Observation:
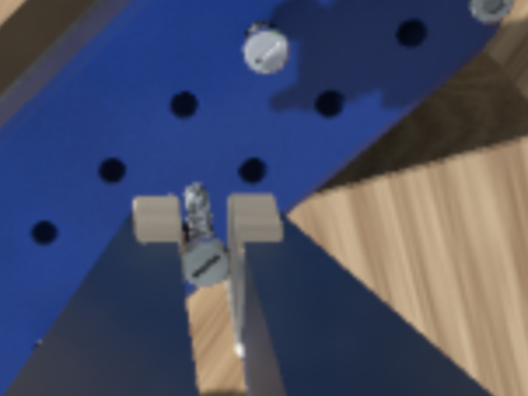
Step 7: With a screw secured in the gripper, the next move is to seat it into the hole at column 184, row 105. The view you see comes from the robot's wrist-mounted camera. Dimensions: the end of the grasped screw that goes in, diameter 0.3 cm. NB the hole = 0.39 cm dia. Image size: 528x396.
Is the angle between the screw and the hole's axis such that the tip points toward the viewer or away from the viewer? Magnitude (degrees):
0 deg
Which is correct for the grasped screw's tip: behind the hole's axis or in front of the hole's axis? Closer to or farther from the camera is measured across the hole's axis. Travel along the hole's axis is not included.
Behind
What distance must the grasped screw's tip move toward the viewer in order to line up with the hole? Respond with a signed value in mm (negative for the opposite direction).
5.9
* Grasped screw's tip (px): (196, 193)
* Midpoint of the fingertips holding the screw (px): (202, 242)
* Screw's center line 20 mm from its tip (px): (205, 262)
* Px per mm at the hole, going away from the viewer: 6.8
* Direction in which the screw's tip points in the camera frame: [0.11, -0.41, 0.90]
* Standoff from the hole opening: 17.7 mm
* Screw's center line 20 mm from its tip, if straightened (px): (205, 262)
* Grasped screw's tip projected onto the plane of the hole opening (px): (189, 144)
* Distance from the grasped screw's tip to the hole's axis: 5.9 mm
